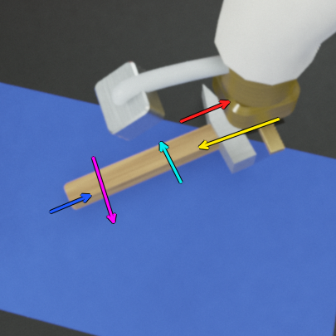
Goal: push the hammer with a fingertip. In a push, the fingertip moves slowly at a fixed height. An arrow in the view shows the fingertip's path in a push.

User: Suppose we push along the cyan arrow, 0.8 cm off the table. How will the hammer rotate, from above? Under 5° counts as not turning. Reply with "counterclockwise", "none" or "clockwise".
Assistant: clockwise
